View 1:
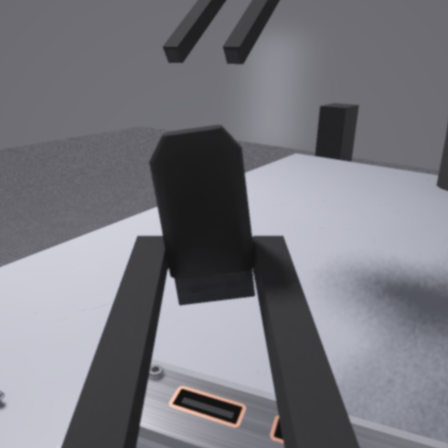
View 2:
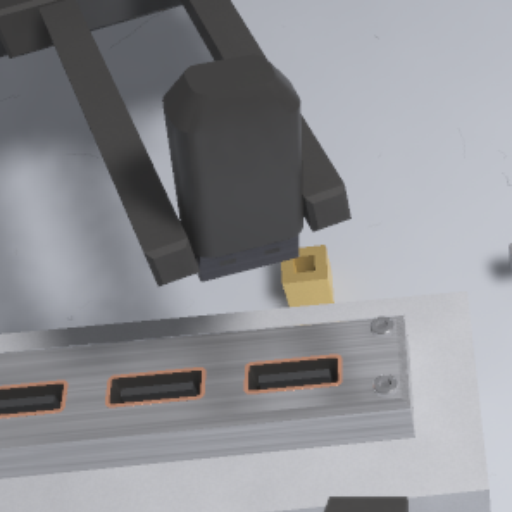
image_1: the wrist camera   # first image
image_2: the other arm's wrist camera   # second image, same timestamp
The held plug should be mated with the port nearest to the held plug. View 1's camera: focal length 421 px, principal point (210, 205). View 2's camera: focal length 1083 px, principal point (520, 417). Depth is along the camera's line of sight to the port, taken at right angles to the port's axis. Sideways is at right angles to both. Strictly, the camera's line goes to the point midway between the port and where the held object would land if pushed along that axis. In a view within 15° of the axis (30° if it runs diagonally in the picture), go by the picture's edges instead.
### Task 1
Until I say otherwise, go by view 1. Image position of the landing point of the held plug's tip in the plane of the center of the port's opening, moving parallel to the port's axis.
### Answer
(213, 409)
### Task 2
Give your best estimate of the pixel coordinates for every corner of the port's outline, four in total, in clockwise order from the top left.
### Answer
(181, 387), (243, 406), (236, 425), (171, 404)
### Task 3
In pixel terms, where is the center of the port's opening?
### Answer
(207, 405)
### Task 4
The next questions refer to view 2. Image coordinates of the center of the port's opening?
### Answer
(293, 374)
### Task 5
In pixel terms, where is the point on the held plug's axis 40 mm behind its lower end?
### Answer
(232, 107)
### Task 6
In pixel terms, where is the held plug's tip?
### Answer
(245, 258)
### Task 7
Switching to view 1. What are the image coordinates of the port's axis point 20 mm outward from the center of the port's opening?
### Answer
(208, 354)
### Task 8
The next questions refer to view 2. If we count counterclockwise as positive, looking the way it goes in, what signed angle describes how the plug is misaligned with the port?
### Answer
21°
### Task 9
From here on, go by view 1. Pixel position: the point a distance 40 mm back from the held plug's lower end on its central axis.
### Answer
(196, 158)
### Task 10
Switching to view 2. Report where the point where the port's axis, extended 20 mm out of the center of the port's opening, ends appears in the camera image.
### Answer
(277, 323)
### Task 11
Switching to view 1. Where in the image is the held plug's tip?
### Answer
(216, 295)
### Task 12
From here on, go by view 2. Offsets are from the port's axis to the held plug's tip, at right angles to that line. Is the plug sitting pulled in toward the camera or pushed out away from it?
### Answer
Pushed out away from the camera, 1 mm.
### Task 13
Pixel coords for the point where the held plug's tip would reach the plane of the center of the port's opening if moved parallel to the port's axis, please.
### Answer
(283, 372)
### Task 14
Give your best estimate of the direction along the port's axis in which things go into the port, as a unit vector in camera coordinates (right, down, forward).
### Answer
[0.01, 0.55, 0.84]
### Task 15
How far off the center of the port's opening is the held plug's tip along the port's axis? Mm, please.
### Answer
42 mm
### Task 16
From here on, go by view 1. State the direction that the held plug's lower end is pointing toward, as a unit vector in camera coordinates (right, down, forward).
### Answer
[0.14, 0.95, 0.29]
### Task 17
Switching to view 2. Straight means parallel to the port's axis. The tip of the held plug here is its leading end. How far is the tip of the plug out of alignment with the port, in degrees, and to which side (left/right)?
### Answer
9 degrees, left
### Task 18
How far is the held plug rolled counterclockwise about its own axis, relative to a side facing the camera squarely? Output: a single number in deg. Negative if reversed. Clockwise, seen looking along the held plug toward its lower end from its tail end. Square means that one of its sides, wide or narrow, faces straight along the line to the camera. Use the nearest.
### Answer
16
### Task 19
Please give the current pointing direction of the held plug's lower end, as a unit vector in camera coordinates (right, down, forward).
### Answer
[-0.15, 0.57, 0.81]
